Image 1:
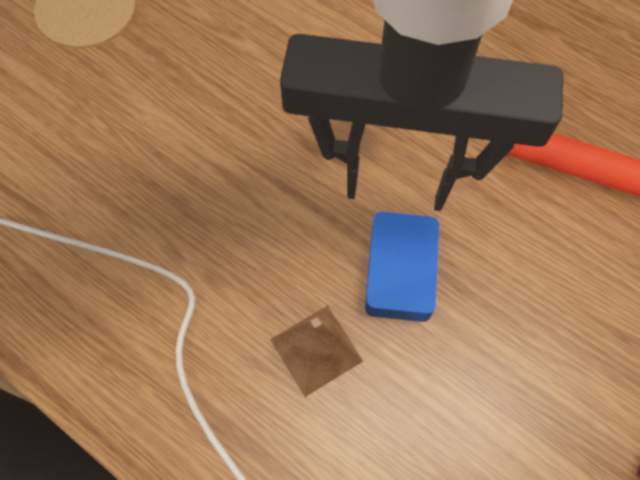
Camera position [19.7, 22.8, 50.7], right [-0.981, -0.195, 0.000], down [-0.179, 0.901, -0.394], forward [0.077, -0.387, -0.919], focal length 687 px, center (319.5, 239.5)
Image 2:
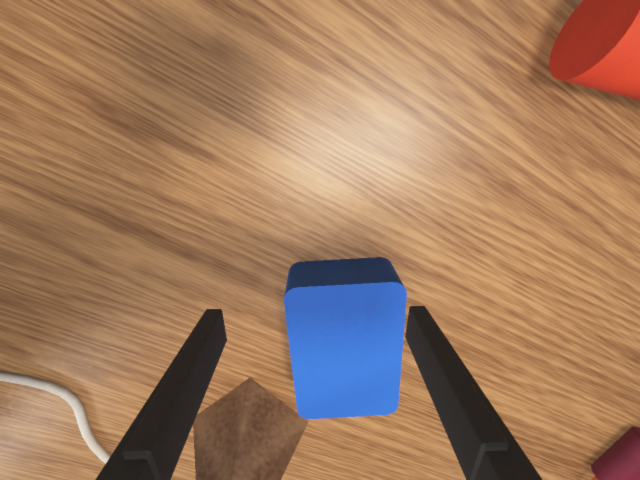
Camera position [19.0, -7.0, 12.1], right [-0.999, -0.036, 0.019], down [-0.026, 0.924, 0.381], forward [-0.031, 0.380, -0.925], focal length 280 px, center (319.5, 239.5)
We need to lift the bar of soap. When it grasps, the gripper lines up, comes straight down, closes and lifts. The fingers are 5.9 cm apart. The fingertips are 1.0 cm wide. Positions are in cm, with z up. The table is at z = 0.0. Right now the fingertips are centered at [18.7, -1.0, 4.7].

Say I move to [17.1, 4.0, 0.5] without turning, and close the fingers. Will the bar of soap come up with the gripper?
Yes.

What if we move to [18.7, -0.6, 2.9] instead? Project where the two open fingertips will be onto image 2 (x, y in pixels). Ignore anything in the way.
[239, 302] and [390, 300]

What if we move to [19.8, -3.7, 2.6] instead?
[204, 225] and [370, 223]
